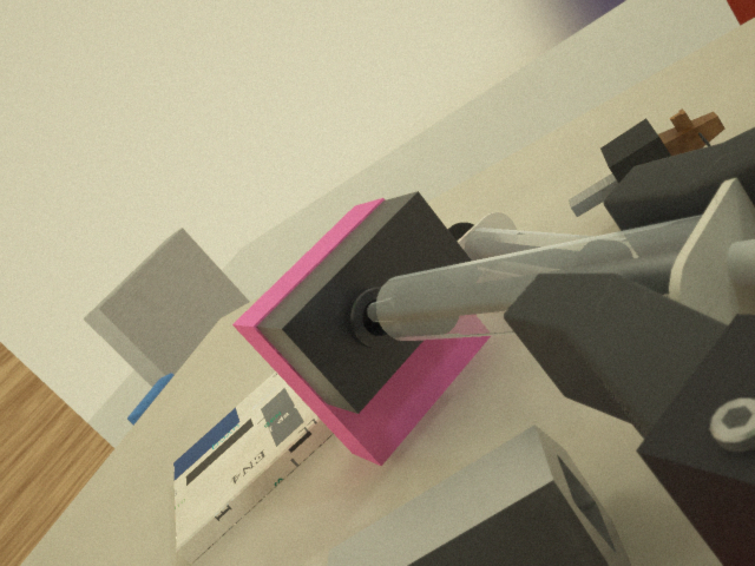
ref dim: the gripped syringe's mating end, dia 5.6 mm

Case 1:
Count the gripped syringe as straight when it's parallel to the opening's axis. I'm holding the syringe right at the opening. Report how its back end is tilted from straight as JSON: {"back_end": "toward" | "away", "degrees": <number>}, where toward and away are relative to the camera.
{"back_end": "away", "degrees": 4.7}
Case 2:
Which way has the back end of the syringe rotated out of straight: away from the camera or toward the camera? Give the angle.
Away from the camera, 4.7°
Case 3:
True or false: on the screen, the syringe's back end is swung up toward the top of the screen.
True
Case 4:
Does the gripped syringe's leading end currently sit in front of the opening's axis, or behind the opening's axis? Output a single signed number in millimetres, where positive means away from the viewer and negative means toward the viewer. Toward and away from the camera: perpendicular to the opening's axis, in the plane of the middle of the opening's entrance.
-2.1
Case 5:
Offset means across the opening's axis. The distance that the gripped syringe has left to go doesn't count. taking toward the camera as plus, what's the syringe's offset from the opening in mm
+2.1 mm
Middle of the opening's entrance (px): (379, 317)
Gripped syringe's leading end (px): (375, 312)
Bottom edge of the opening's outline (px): (378, 336)
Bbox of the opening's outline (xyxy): [362, 299, 395, 336]
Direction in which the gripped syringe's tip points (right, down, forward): [-0.53, 0.10, 0.84]
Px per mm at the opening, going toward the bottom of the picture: 4.2
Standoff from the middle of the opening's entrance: 2.1 mm
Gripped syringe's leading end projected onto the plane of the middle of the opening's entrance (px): (371, 311)
